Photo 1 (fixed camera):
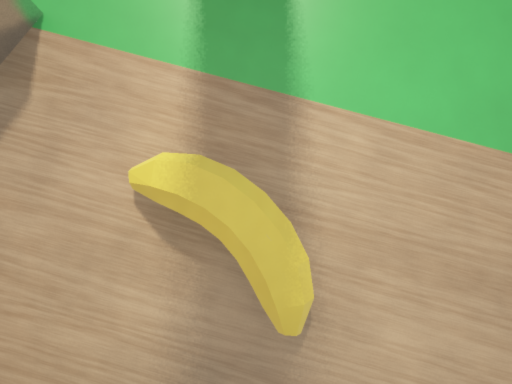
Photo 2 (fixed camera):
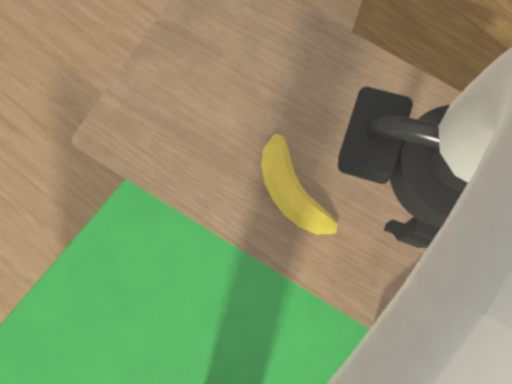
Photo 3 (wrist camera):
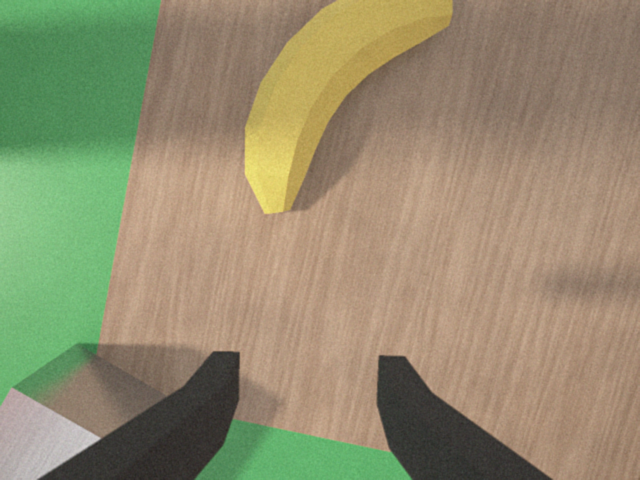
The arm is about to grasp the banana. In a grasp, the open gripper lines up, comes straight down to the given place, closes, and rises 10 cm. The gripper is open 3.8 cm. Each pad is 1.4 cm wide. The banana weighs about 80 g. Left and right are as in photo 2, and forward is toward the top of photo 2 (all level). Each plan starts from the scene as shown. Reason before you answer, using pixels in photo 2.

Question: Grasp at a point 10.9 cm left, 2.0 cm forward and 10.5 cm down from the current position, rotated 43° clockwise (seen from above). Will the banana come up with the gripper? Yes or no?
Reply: Open fingertips: [261, 214] and [291, 199]
Their height above the table: 1.2 cm
Way in: a finger hits the banana at [289, 190].
Answer: No

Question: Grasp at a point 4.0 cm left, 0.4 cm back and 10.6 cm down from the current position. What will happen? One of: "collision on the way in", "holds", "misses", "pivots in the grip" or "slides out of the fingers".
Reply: Open fingertips: [333, 244] and [344, 212]
Their height above the table: 1.1 cm
Way in: clear.
The fingers overlap it by 0.4 cm from their tips.
They meet a corner or a slope.
That's too steep for friction to hold.
Answer: slides out of the fingers
